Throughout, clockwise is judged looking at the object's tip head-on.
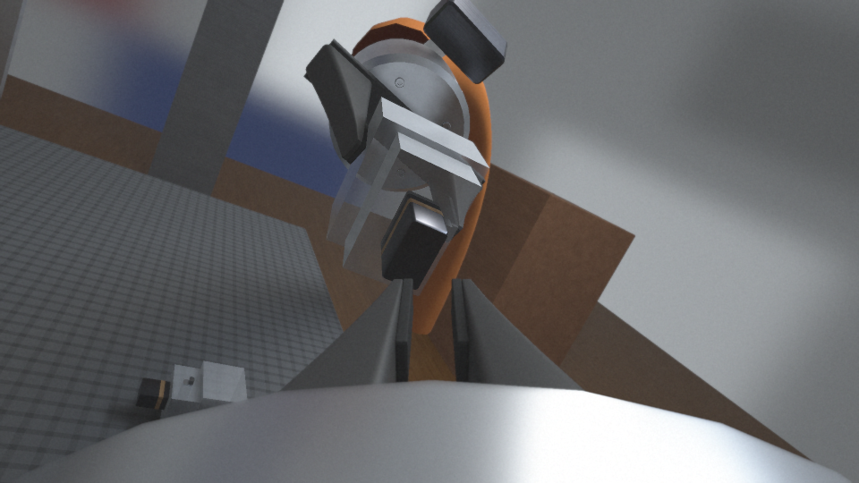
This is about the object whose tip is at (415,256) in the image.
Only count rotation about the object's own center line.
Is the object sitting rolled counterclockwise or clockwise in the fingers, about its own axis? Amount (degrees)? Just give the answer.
16.4° counterclockwise
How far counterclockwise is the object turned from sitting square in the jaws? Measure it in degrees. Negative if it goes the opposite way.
16.4
